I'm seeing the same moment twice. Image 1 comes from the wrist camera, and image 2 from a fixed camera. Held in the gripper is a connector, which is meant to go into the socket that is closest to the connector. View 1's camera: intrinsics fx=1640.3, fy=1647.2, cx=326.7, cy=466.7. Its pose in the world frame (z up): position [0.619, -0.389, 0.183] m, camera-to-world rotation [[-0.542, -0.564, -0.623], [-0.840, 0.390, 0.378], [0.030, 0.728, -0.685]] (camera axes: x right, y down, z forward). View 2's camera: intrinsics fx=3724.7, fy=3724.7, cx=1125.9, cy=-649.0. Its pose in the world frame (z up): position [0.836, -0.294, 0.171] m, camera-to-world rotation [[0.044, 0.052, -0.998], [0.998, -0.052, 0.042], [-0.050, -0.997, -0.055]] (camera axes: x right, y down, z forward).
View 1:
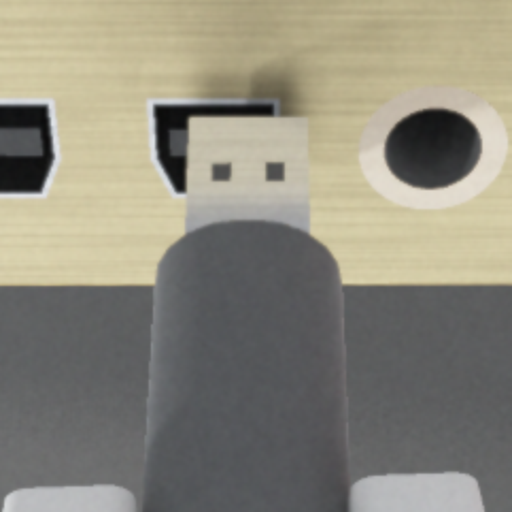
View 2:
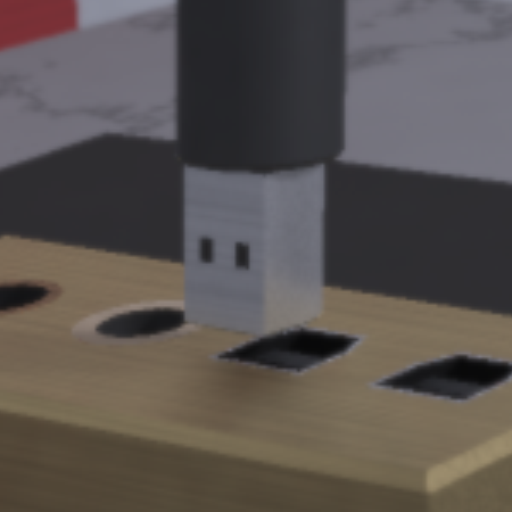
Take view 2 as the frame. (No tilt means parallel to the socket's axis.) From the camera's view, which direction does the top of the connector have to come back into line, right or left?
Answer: Left

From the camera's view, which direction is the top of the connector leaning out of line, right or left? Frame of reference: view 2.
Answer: Right

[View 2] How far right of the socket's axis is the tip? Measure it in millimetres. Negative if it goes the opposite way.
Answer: -2.4

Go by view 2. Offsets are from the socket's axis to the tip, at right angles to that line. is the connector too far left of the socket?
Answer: yes

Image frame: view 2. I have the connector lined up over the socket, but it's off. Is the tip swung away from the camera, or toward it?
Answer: Toward the camera.

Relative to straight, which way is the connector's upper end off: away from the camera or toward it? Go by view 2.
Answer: Its upper end is off away from the camera.

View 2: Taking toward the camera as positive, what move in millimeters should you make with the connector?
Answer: 1.2 mm

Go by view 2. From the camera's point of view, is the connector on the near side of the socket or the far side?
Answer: The far side.
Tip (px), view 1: (249, 156)
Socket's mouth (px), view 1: (214, 149)
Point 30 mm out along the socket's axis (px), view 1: (206, 456)
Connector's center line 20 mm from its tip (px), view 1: (248, 372)
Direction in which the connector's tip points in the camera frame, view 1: [-0.02, -0.79, 0.62]
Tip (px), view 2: (259, 321)
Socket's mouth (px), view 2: (294, 348)
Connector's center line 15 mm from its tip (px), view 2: (260, 116)
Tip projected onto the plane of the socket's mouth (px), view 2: (261, 348)
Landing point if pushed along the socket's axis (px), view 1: (249, 139)
